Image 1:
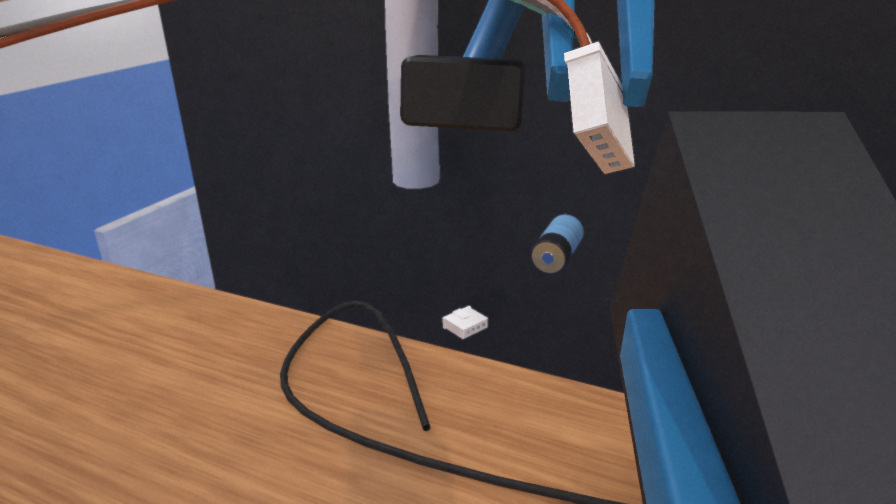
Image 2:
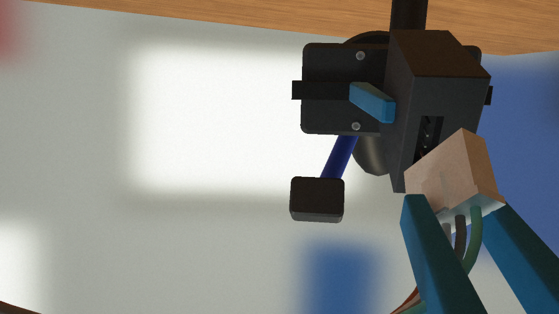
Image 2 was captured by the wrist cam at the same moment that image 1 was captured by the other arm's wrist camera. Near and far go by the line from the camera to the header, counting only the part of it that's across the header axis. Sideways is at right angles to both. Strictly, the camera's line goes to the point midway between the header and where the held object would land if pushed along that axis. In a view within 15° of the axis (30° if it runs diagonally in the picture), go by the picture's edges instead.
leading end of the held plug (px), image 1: (605, 151)
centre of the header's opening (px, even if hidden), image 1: (687, 218)
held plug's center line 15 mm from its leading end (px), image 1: (598, 89)
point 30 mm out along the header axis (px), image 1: (652, 98)
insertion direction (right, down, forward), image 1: [-0.02, 0.77, -0.64]
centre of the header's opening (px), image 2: (427, 143)
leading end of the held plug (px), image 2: (441, 155)
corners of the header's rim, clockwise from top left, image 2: (421, 115), (444, 116), (432, 169), (411, 168)
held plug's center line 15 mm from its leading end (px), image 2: (450, 207)
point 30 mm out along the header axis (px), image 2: (450, 199)
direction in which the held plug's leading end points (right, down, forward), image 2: [0.11, -0.77, 0.63]
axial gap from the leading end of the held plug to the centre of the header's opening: 32.6 mm
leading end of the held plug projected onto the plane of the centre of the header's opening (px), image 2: (416, 100)
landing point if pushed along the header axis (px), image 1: (631, 277)

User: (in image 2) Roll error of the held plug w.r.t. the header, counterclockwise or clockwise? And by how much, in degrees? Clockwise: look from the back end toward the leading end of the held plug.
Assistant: clockwise, 29 degrees

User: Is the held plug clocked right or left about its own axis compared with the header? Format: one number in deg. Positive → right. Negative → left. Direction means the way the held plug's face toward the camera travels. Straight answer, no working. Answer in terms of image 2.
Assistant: 29

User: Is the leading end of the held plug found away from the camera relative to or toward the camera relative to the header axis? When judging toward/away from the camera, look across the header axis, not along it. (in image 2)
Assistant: toward

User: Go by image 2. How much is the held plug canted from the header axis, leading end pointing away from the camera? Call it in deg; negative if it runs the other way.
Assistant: -16

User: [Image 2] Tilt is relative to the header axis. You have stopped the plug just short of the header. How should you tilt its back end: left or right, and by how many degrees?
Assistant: Right, 10°

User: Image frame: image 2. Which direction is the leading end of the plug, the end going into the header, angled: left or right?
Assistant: right

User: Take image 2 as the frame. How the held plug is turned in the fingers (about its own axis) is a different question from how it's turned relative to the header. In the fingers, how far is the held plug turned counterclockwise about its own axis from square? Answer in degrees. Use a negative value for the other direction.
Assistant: -26
